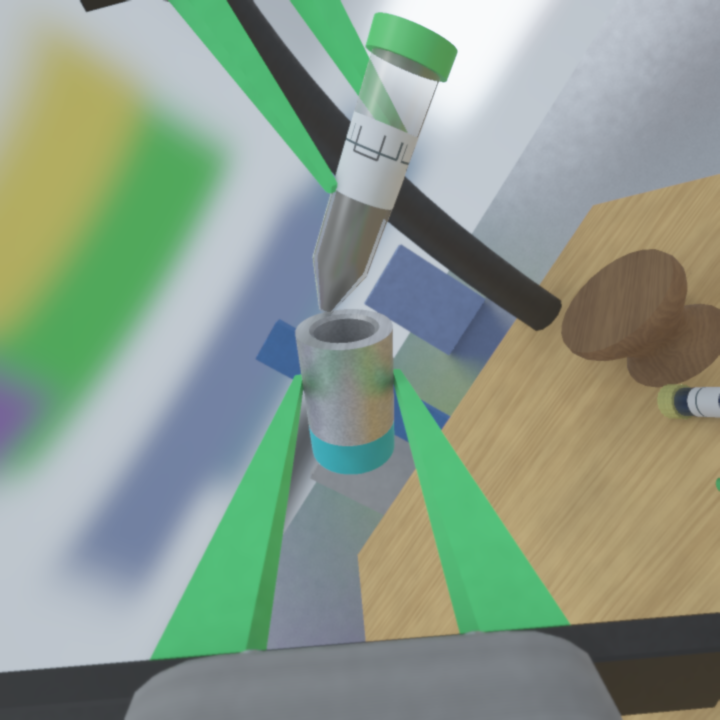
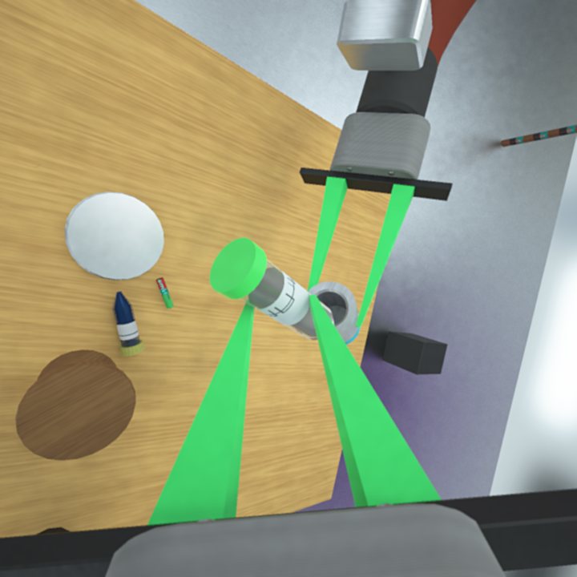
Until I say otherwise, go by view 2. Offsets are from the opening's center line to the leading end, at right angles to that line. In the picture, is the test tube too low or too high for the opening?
It's too low in the picture.
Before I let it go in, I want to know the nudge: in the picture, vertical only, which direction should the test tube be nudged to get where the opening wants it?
Up
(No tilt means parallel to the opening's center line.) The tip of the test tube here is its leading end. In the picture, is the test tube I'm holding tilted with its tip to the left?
No
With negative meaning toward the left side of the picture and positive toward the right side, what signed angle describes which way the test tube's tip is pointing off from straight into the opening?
+20°
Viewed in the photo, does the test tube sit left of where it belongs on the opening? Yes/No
No
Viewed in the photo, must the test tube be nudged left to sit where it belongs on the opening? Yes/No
Yes
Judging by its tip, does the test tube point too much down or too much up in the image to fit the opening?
down
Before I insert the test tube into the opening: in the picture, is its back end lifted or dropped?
Lifted
